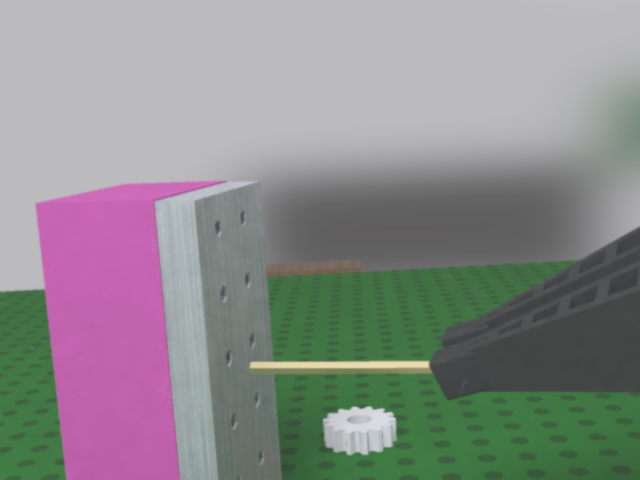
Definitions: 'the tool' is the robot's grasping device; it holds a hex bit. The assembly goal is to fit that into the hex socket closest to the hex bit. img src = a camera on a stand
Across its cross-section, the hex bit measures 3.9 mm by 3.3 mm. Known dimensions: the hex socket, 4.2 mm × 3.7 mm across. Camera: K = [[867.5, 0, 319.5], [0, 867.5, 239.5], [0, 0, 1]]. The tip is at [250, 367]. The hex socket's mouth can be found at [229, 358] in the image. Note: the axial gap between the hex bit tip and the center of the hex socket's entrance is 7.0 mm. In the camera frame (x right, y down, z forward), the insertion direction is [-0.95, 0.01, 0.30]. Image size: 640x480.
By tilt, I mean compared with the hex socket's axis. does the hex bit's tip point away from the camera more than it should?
no
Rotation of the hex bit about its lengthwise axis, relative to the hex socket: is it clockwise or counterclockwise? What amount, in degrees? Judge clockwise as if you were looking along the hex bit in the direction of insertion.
Unclear from this view: somewhere between 3 degrees clockwise and 32 degrees counterclockwise. A closer look or another angle would help.
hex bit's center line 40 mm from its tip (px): [388, 367]
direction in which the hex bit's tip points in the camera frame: [-0.98, 0.03, 0.18]
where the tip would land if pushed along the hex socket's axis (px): [228, 367]
